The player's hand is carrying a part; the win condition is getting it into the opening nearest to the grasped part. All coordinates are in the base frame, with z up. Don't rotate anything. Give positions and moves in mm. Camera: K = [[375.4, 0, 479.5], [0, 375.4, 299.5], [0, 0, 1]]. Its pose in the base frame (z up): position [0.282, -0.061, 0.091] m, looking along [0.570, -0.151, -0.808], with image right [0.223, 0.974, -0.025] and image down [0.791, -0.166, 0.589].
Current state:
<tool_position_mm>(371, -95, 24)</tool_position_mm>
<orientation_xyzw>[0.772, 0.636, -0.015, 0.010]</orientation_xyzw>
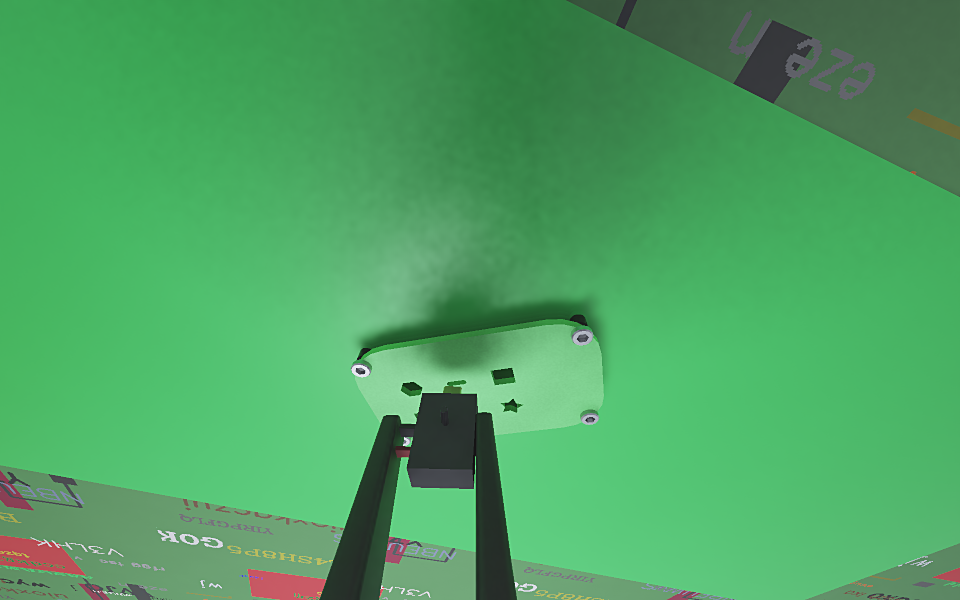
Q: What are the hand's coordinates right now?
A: (371, -95, 24)

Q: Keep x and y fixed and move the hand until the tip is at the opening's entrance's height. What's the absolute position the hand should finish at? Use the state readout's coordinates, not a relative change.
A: (371, -95, 19)
